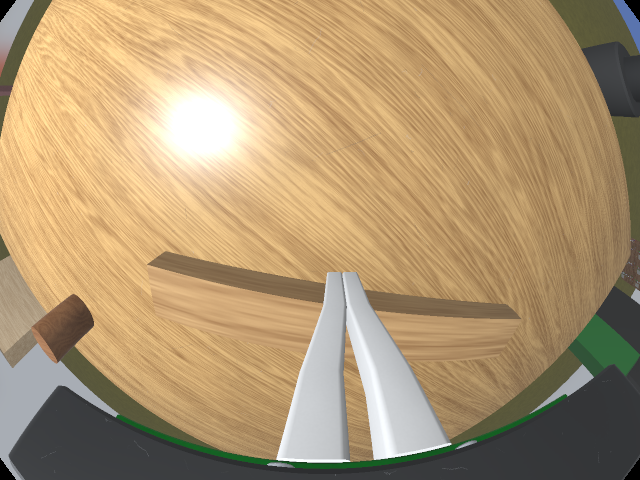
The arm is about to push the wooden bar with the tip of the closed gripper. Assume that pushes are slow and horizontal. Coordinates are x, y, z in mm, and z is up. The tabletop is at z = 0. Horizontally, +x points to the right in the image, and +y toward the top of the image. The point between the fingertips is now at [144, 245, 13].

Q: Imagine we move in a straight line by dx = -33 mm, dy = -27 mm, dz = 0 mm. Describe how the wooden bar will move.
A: It slides, and turns counterclockwise by about 10° (seen from above).

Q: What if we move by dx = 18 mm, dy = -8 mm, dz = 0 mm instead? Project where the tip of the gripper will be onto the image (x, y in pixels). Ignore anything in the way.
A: [374, 294]
